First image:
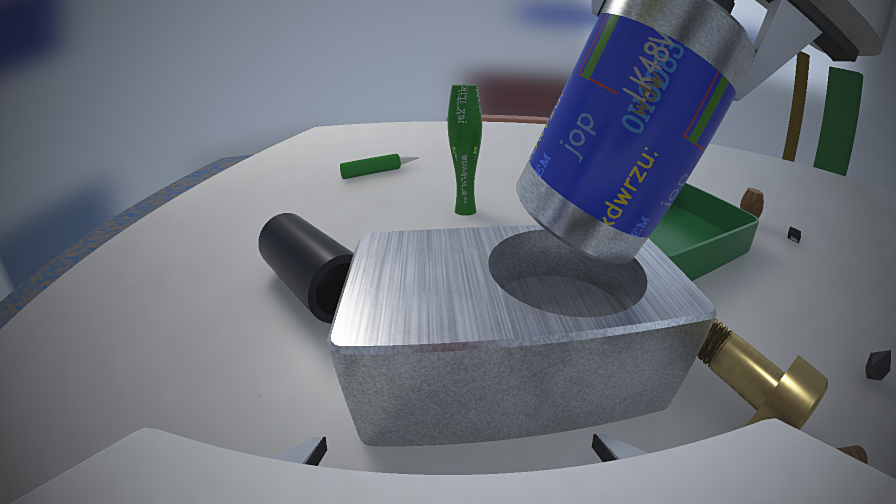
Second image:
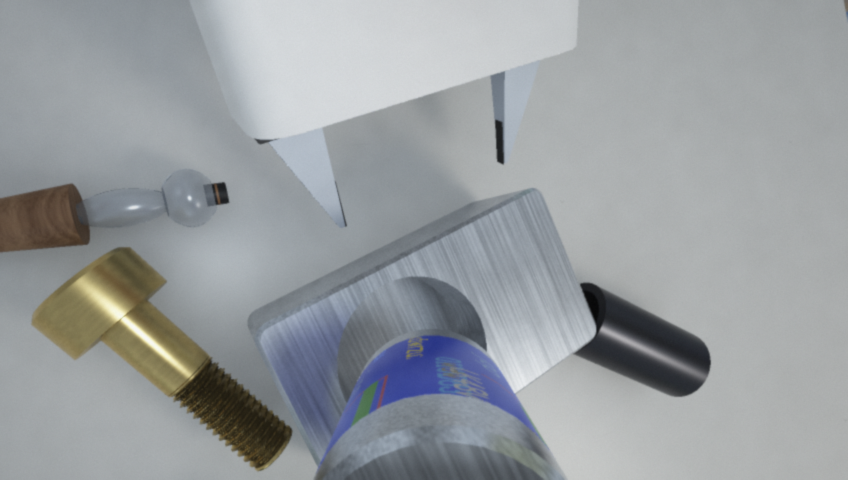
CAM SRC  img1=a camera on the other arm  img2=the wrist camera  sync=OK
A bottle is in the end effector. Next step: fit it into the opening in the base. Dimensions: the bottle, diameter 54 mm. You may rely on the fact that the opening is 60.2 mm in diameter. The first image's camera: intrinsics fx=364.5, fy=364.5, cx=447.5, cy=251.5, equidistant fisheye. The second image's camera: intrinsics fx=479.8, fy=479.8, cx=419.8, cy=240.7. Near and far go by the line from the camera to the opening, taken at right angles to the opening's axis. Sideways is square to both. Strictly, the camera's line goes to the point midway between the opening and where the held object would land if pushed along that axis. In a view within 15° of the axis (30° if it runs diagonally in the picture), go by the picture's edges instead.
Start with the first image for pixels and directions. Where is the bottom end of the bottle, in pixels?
(575, 220)
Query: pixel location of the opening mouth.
(569, 265)
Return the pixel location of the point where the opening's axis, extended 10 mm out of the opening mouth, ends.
(573, 241)
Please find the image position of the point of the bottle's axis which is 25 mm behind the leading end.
(607, 166)
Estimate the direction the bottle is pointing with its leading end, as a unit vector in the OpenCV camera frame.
[-0.35, 0.76, 0.55]
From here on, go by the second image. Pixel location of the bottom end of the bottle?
(431, 404)
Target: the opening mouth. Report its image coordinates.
(416, 357)
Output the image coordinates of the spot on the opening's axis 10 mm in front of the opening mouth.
(427, 362)
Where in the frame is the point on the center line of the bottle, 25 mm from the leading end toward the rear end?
(433, 433)
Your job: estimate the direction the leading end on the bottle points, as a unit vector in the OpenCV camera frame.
[0.00, 0.00, 1.00]
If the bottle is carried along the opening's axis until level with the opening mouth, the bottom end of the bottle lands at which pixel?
(418, 396)
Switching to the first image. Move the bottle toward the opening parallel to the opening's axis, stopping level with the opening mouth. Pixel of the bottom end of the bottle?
(571, 247)
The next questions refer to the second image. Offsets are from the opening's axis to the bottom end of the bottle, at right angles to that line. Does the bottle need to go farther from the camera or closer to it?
Closer to the camera, by 8.2 mm.
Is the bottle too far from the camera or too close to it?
Too far from the camera, by 8.2 mm.
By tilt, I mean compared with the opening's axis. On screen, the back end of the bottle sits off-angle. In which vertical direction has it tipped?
Down
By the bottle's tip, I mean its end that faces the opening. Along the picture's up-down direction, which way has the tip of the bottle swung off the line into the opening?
Upward
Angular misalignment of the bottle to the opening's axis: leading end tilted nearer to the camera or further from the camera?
Further
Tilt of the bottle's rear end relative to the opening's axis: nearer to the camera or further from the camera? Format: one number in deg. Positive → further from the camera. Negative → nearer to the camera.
-18
